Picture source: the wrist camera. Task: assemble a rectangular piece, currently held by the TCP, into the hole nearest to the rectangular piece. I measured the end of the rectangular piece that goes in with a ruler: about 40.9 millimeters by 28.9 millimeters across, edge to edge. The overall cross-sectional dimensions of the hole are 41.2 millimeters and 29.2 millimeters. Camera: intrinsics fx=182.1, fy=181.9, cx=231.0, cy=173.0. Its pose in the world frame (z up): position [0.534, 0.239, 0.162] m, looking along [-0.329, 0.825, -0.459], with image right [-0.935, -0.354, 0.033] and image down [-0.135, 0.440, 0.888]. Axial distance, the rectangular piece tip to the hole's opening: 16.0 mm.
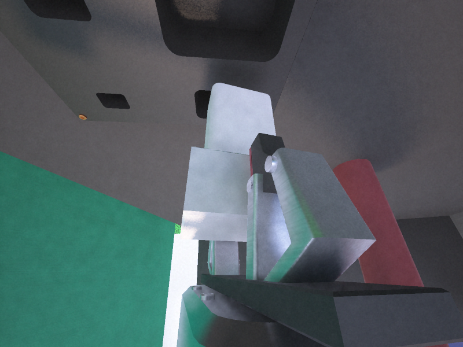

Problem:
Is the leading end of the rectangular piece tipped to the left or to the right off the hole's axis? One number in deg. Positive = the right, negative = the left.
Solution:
+2
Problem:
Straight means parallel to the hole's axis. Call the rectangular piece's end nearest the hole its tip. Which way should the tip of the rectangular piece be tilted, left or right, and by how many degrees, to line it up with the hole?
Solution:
Left, 2 degrees
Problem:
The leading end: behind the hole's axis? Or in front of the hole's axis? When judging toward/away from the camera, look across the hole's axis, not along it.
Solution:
in front
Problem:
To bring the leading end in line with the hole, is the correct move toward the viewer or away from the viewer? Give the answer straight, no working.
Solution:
away
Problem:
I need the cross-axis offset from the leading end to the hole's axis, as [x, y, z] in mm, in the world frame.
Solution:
[7.0, 18.6, 0.0]
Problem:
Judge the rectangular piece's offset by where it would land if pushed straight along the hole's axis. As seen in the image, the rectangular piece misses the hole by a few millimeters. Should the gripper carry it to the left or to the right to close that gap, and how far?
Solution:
To the left, 13 mm
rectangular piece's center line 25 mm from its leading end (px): [238, 132]
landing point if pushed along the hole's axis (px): [236, 90]
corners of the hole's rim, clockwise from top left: [193, 89], [248, 92], [242, 120], [196, 118]
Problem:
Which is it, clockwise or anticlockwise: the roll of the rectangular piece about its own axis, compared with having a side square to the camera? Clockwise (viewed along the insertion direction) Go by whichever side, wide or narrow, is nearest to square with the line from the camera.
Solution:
clockwise
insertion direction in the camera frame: [-0.03, -0.89, 0.46]
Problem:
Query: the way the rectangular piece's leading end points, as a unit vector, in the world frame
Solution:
[-0.04, 0.00, -1.00]
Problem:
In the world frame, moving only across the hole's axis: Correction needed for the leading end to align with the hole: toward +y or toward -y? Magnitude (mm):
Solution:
19 mm +y
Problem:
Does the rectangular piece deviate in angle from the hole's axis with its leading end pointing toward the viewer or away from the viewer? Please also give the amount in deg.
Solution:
1° away
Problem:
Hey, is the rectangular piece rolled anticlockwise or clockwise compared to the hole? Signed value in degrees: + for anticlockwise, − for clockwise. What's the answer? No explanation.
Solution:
-10
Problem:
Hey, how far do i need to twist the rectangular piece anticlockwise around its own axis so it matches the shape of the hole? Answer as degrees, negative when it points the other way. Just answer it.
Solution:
+10
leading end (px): [237, 105]
